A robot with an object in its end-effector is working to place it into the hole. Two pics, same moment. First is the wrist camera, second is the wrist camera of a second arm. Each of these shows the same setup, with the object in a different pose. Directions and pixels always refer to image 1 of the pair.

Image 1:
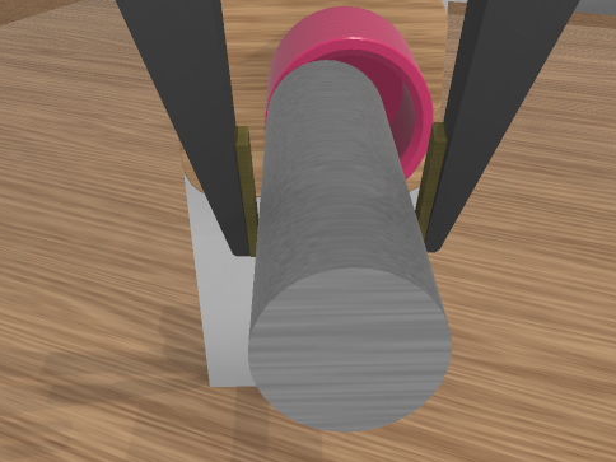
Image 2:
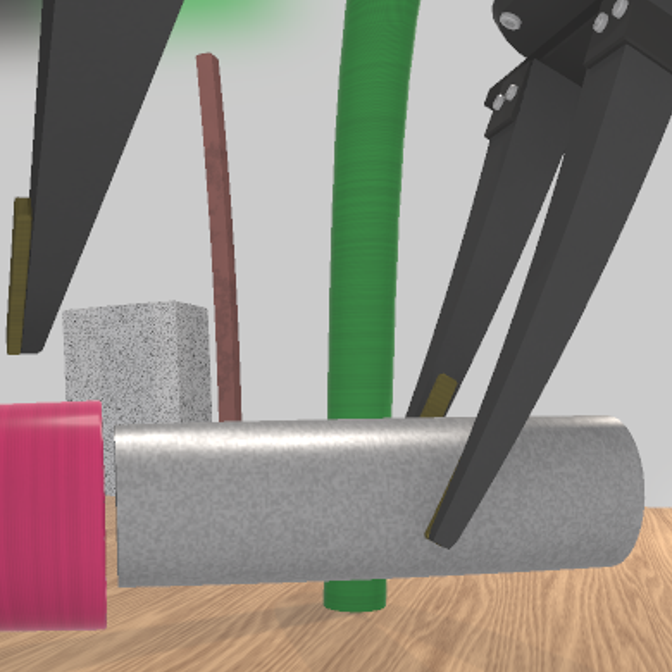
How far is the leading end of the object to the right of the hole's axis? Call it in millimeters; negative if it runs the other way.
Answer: -6.0
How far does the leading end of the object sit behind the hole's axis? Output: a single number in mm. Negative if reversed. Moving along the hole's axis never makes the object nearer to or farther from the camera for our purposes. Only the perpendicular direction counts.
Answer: -3.3
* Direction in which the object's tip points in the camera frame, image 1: [-0.02, -0.60, 0.80]
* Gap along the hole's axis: 2.3 mm

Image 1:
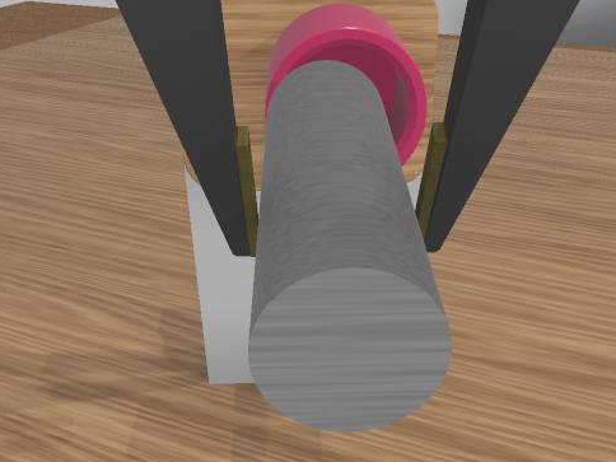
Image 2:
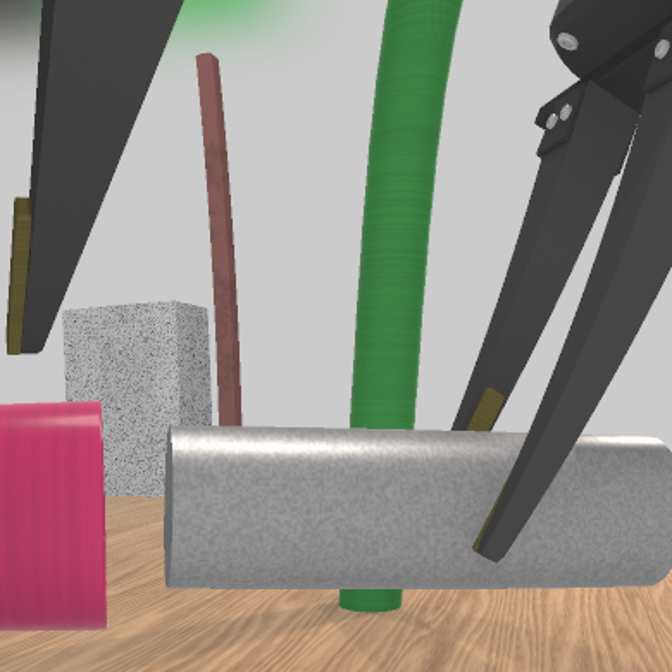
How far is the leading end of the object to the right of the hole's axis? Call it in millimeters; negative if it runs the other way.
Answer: -5.7
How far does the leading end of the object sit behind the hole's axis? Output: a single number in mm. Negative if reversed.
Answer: -3.2
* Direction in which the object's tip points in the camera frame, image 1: [-0.02, -0.60, 0.80]
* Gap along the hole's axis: 12.1 mm
